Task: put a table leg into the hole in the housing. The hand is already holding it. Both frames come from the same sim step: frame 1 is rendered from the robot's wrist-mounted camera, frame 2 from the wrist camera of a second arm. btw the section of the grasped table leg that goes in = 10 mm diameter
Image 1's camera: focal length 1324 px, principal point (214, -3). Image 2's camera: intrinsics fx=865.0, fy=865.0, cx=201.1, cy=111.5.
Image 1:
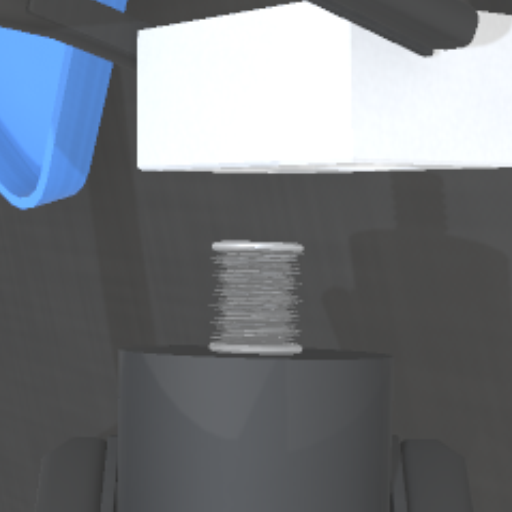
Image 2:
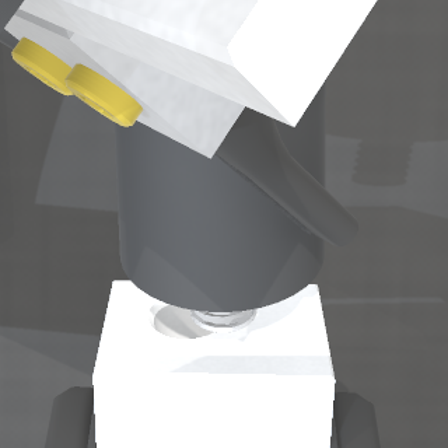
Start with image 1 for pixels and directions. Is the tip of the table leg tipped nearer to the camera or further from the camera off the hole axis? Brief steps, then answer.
Tip at (257, 243)
20 mm back along its center line: (254, 442)
If it were straight, that would be at (258, 441)
The difference has a component of 2.2 px nearer to the camera
At about 1.76 px/mm, that's 2.2 / 1.76 = 1.2 mm
Its rear end leans asin(1.2 / 20) = 3° that way, so its tip points further from the camera
=> Further
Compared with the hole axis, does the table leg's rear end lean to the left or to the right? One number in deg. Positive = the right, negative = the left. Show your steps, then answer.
Tip at (257, 243)
20 mm back along its center line: (254, 442)
If it were straight, that would be at (258, 441)
The difference has a component of 4.2 px to the left
At about 9.77 px/mm, that's 4.2 / 9.77 = 0.4 mm
Its rear end leans asin(0.4 / 20) = 1° that way, so its tip points to the right
=> -1
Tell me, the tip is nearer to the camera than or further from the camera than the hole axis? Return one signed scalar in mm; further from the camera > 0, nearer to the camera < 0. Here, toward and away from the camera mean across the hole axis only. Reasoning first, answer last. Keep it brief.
Image 1: tip at (257, 243), hole at (364, 168)
Image 2: tip at (223, 312), hole at (186, 315)
Let g be the gap along the axis, d the offset away from image 1's camera, and s the offset to the right in image 1
s ≈ -11.4 mm
In image 1 it looks 7.8 mm out along the axis: 1.0 g + 0.03 d = 7.8
In image 2 it looks 5.3 mm across the axis (right is positive): 0.76 d - 0.65 s = 5.3
Solving: g = 7.9 mm, d = -2.8 mm
=> -2.8
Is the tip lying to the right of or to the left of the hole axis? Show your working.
Tip at (257, 243), hole at (364, 168)
Gap along the axis ≈ 7.9 mm
Pushed straight in, it lands at (257, 167)
Its miss has a component of 107.0 px to the left
Scale that way ≈ 9.39 px/mm
Offset = 107.0 / 9.39 = 11.4 mm
=> Left
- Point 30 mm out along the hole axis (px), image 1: (369, 459)
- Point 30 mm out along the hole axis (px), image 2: (186, 142)
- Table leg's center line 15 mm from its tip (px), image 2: (221, 223)
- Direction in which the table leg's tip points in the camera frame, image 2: [0.03, 0.91, 0.42]
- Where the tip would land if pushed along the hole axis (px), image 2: (222, 357)
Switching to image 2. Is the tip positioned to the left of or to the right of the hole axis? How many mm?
5.6 mm right
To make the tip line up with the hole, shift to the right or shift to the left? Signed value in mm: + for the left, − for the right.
5.6
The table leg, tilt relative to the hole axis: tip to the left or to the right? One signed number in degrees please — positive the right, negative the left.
2
